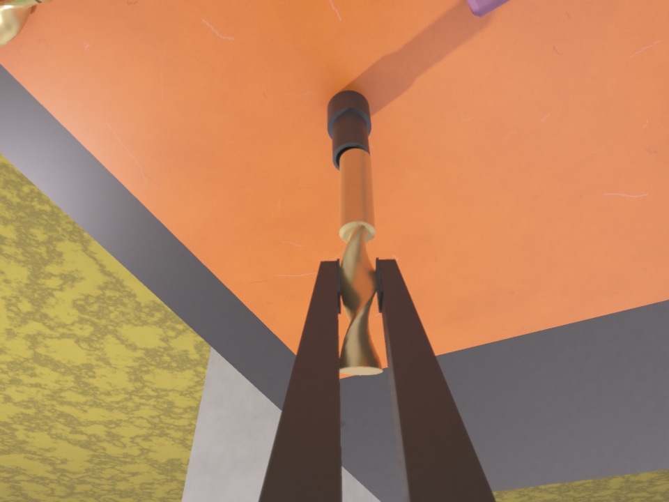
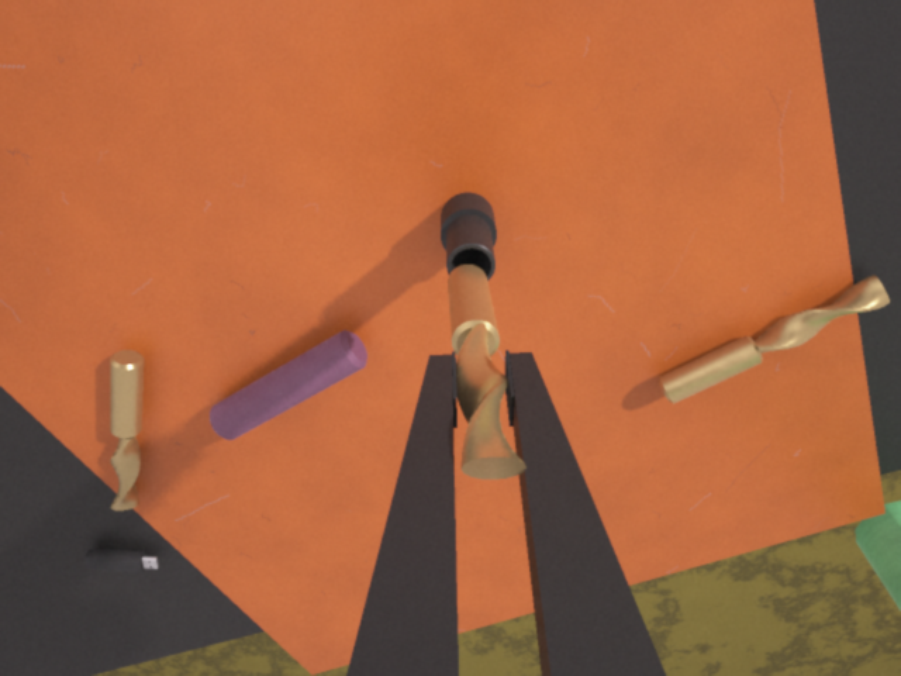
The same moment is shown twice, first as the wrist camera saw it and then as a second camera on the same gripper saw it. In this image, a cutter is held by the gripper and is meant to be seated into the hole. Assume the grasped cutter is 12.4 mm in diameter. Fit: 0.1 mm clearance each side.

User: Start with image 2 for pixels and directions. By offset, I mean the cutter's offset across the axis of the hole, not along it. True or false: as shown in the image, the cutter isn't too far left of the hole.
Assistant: False
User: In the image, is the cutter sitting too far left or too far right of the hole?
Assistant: Left
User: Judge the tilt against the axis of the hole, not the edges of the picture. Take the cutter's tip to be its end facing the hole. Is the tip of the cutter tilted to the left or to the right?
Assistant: The tip is tilted to the left.
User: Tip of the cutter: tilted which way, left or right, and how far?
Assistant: 2° to the left
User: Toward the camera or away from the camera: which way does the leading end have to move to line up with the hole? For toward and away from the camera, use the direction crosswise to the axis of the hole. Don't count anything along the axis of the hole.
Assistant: toward
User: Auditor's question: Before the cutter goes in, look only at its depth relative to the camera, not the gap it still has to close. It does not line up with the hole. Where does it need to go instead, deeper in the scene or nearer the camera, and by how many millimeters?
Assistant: Nearer the camera, 3 mm
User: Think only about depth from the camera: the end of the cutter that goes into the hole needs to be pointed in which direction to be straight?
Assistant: Toward the camera
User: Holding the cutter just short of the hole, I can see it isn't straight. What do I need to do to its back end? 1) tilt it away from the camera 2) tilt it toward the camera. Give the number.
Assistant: 1
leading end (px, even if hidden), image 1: (355,158)
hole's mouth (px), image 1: (351,159)
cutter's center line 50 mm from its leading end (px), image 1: (357,260)
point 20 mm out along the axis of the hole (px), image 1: (353,191)
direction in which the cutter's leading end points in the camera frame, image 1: [0.01, -0.78, 0.62]
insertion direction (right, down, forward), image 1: [-0.02, -0.72, 0.69]
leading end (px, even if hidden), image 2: (467,281)
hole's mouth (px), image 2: (471,266)
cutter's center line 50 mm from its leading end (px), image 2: (478,364)
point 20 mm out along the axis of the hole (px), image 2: (473,298)
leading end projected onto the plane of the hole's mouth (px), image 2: (466,275)
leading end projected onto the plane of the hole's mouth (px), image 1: (355,152)
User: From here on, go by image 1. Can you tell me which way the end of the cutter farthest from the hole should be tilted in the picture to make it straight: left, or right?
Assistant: Right
